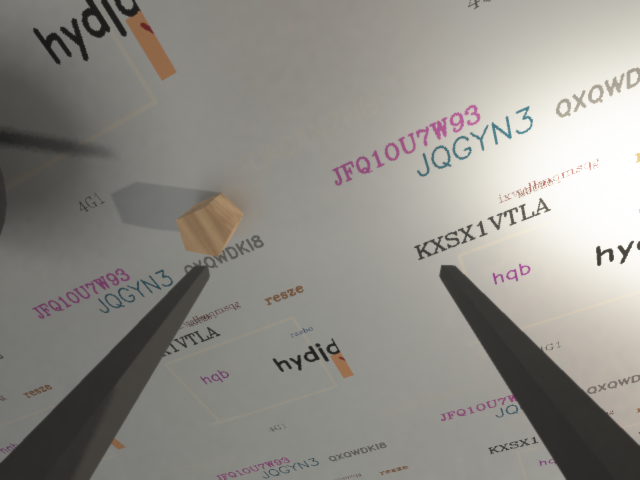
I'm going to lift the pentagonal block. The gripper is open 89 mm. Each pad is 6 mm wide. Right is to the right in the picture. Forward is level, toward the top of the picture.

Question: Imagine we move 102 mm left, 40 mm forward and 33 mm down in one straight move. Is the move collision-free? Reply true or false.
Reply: true

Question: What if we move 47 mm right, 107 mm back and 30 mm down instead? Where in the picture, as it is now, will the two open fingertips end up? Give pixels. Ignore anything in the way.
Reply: (326, 390) and (467, 390)

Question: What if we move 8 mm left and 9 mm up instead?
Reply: (178, 284) and (428, 283)

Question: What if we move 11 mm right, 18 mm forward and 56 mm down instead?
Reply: (261, 186) and (428, 185)

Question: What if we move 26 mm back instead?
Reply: (218, 323) and (429, 323)
